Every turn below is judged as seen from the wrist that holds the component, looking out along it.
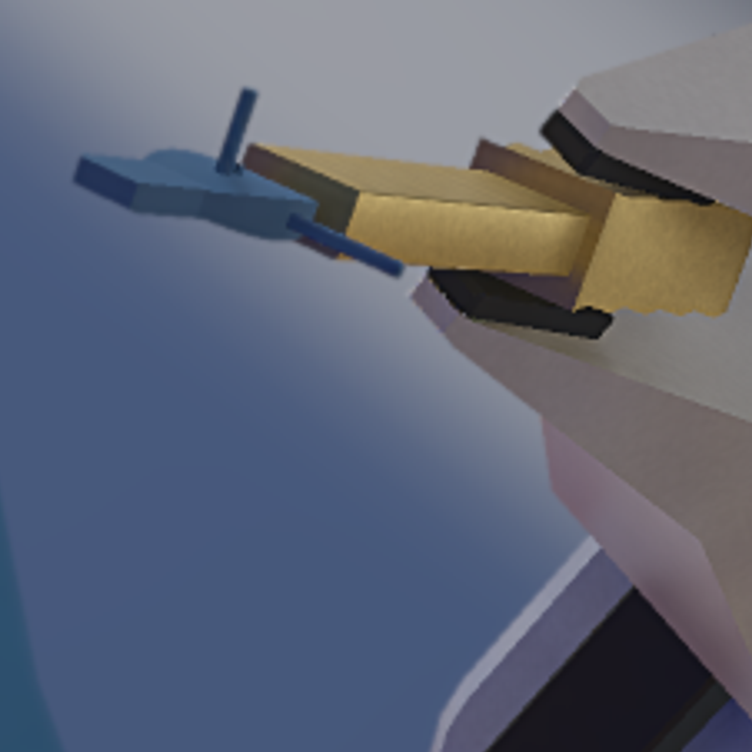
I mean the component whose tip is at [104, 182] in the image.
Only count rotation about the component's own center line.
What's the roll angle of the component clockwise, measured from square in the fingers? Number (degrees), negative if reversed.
20
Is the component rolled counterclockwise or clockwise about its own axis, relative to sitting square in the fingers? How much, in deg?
Clockwise, 20 deg
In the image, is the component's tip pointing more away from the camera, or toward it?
Toward
